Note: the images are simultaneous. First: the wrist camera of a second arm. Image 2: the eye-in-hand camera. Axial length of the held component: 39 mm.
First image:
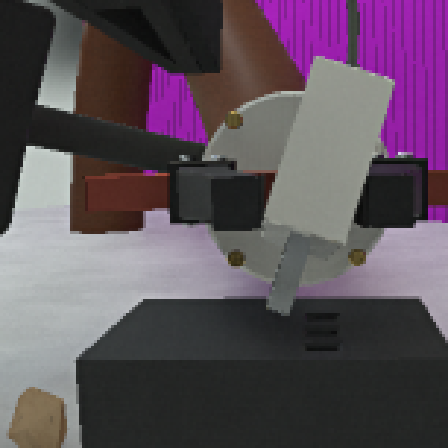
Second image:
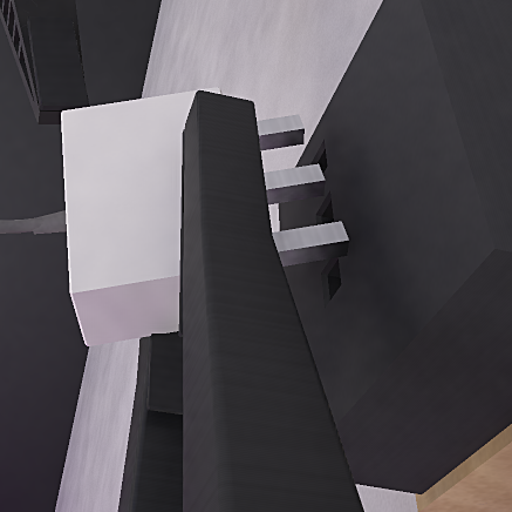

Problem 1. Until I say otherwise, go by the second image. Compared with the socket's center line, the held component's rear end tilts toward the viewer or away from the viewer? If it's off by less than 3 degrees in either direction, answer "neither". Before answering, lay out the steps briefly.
If it were straight, the held component would be seen about 71° from end-on
It's seen about 77° from end-on
Its rear end leans 77 - 71 = 6° away from the viewer, so its leading end points toward the viewer
Answer: away
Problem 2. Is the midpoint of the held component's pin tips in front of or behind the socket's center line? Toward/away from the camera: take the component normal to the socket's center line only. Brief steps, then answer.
The second image: leading end at (321, 179), socket at (324, 218)
The first image: leading end at (275, 311), socket at (321, 330)
Let g be the gap along the axis, d the offset away from the second image's camera, and s the offset downward in the second image
s ≈ -5.9 mm
In the second image it looks 1.6 mm out along the axis: 0.94 g + 0.33 d + 0.01 s = 1.6
In the first image it looks -7.8 mm across the axis (right is positive): 0.72 d + 0.69 s = -7.8
Solving: g = 3.6 mm, d = -5.2 mm
Answer: in front
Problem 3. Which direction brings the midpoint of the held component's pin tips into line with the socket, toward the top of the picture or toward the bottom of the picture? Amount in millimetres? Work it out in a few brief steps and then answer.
Leading end at (321, 179), socket at (324, 218)
Gap along the axis ≈ 3.5 mm
Pushed straight in, it lands at (342, 184)
Its miss has a component of 36.6 px toward the top of the picture
Scale that way ≈ 6.22 px/mm
Offset = 36.6 / 6.22 = 5.9 mm
Answer: 5.9 mm down
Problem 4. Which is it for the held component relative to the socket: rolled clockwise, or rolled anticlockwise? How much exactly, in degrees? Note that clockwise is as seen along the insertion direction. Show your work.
Across its leading end, its midline runs from (298, 122) to (348, 248)
Matched to the socket, that would run from (298, 119) to (347, 250)
So it's rolled about 3° anticlockwise
Answer: 3 degrees anticlockwise
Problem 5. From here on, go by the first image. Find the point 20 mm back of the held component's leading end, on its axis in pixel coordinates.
(311, 200)
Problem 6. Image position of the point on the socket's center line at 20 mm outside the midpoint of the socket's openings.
(320, 214)
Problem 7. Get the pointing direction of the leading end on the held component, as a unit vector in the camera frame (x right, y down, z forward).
[-0.30, 0.95, -0.03]
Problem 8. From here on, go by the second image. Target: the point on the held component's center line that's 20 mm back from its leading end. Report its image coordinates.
(196, 200)
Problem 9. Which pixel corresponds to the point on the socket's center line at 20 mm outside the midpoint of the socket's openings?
(207, 193)
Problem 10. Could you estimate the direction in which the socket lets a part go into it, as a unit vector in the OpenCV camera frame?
[0.97, 0.21, 0.13]
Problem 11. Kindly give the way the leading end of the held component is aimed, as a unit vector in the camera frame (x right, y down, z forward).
[0.99, -0.15, 0.05]
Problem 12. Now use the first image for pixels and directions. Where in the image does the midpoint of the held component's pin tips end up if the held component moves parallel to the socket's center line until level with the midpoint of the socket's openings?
(276, 331)
